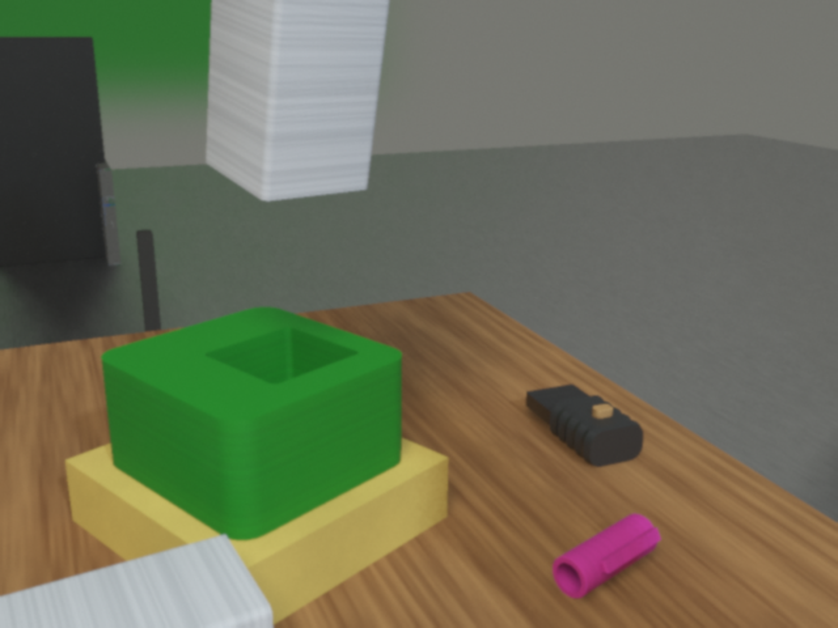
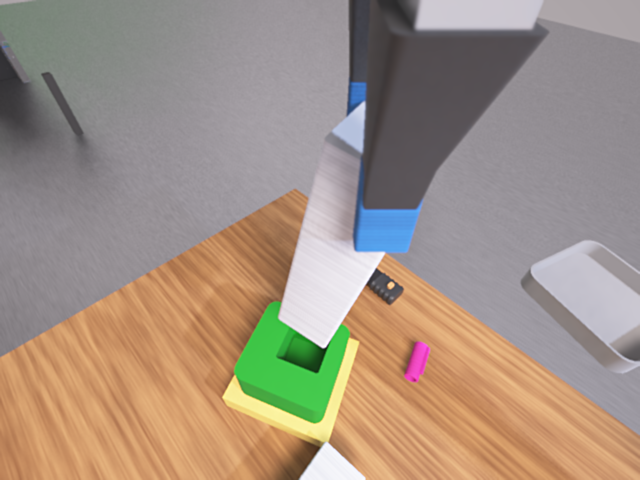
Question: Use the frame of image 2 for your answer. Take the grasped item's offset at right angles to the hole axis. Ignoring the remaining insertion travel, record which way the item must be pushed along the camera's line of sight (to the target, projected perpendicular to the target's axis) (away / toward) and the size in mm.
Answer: Away, 3 mm
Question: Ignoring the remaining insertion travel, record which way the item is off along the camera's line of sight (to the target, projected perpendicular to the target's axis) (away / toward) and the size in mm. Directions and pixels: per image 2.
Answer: Toward, 3 mm
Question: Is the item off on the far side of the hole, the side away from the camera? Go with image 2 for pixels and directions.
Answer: No
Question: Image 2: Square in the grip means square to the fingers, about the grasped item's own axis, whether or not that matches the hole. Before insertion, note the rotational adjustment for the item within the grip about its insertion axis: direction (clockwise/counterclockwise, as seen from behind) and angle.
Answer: Counterclockwise, 29°
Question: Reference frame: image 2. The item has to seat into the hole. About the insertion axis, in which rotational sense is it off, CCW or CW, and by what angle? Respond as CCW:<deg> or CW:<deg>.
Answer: CW:9
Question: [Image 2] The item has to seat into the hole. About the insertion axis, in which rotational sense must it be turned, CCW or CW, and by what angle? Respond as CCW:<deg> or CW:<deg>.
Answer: CCW:9
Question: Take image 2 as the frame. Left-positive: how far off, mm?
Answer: -6 mm
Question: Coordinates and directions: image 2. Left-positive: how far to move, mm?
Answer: 6 mm
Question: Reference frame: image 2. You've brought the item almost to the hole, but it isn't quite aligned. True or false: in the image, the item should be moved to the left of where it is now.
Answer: True
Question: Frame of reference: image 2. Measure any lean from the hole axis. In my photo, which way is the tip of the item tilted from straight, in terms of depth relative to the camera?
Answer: Away from the camera
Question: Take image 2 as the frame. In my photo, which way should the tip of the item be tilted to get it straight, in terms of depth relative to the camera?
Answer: Toward the camera
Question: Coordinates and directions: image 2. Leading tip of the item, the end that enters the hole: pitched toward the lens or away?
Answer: Away
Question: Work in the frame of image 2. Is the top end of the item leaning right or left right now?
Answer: Right
